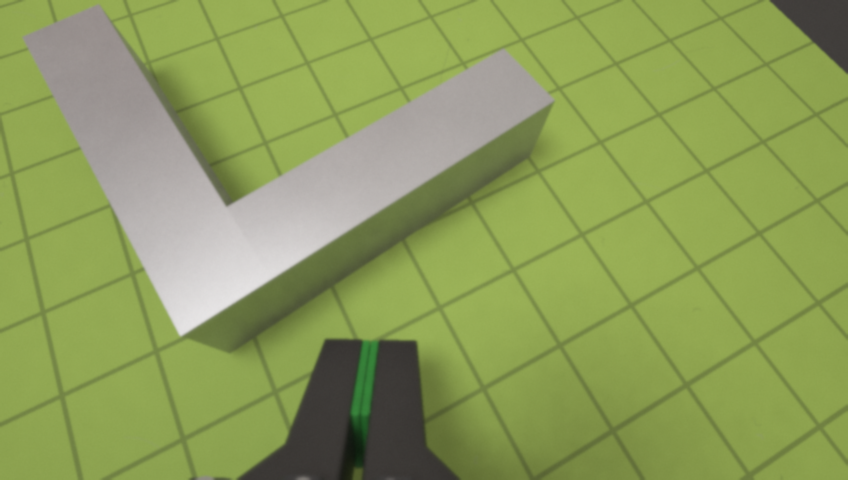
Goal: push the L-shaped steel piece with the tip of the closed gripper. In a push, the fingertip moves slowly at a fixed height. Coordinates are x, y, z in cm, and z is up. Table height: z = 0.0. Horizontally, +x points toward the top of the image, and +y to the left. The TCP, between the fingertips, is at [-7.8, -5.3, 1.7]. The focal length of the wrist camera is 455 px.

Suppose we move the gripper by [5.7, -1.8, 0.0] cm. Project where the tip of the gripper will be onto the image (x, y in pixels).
[445, 157]

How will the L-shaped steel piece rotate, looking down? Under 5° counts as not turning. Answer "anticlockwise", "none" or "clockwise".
anticlockwise
